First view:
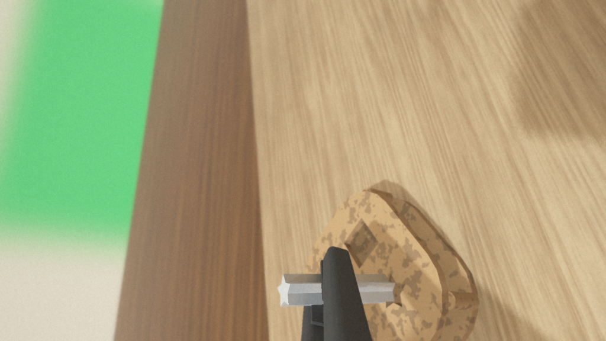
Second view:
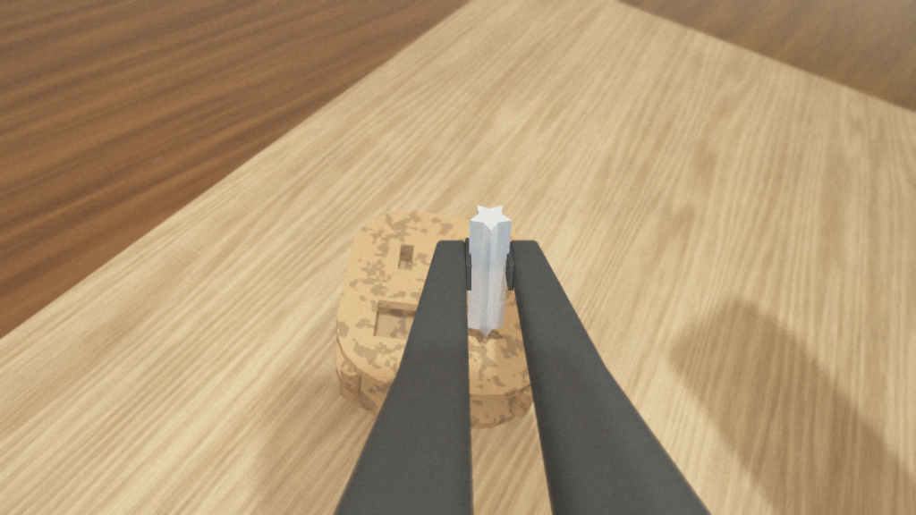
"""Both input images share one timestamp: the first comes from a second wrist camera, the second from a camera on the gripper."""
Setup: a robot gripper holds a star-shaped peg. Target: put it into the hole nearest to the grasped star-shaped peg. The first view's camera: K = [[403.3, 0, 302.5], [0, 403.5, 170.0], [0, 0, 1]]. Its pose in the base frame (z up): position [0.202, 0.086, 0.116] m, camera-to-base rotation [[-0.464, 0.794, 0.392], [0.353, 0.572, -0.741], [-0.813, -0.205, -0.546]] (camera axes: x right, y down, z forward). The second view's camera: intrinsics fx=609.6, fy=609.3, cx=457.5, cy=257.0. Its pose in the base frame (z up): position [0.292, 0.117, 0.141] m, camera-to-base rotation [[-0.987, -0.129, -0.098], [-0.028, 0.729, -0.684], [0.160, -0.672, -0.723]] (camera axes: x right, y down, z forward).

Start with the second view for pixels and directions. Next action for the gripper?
Swing the star-shaped peg's rear end 9.9 degrees right, pivoting on its tip. Move the star-shaped peg 1 mm to the near side. Then push it straight in.
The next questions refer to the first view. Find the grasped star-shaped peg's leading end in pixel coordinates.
(387, 289)
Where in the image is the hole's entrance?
(392, 292)
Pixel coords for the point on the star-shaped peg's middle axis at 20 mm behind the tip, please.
(331, 290)
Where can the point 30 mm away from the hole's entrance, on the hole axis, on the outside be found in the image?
(315, 287)
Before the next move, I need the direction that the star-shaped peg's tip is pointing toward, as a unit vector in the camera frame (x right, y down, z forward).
[0.90, 0.11, 0.43]
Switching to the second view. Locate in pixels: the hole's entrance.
(482, 330)
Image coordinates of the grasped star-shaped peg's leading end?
(485, 323)
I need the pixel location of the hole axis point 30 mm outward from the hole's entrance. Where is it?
(508, 249)
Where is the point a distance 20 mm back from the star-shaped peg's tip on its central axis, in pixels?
(488, 266)
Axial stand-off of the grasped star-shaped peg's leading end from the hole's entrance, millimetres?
2 mm
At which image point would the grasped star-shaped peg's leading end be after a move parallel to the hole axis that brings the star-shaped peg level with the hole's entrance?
(483, 328)
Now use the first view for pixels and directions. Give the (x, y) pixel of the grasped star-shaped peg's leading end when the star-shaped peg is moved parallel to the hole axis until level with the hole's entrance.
(391, 289)
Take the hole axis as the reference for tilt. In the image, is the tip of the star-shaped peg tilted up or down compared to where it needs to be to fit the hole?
up
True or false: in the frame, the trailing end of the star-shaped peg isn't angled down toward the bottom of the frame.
False
